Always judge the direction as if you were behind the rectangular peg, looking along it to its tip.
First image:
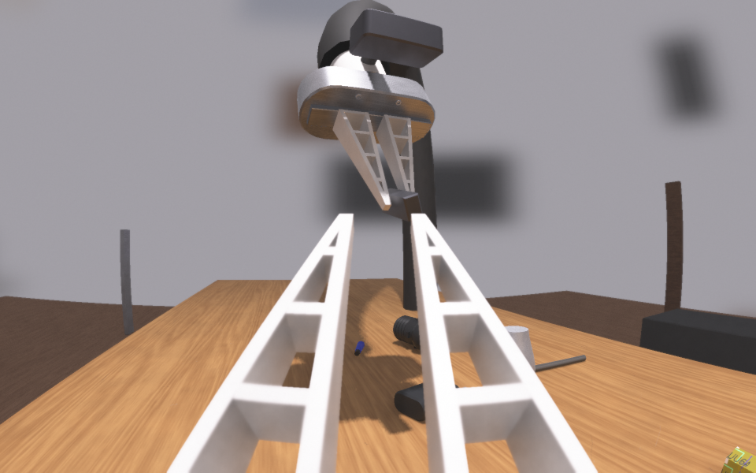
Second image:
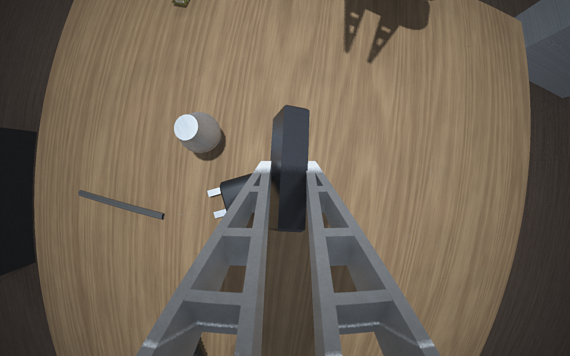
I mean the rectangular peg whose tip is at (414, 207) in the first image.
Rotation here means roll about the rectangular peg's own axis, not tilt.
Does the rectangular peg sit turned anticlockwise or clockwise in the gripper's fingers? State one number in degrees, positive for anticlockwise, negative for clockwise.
-19.6

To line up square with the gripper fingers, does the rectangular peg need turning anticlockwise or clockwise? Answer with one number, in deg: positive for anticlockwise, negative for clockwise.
19.6

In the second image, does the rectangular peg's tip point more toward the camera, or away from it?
Away
